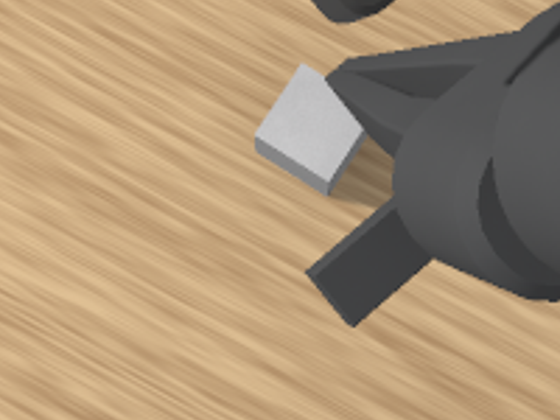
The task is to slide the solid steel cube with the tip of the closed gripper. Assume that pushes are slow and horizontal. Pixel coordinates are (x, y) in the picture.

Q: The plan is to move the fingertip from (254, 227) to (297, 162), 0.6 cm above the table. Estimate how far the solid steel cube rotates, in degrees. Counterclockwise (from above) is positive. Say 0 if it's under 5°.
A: 0

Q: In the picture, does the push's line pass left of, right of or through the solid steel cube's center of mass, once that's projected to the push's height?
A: Through it

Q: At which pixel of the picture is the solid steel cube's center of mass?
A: (315, 130)

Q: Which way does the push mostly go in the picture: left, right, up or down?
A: up
